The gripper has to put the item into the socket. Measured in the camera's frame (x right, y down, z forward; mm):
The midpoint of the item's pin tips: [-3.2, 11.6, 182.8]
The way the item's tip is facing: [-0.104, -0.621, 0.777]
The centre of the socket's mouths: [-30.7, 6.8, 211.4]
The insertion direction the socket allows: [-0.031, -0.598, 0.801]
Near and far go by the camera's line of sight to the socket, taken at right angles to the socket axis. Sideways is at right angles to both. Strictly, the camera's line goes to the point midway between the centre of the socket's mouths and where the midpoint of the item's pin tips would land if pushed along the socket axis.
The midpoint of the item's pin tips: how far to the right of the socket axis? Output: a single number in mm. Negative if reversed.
25.2
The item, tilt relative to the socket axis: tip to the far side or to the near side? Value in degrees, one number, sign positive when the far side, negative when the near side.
-1
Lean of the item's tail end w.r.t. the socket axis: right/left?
Right
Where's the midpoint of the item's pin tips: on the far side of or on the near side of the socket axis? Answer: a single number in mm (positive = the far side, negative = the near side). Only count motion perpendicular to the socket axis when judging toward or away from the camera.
-15.8
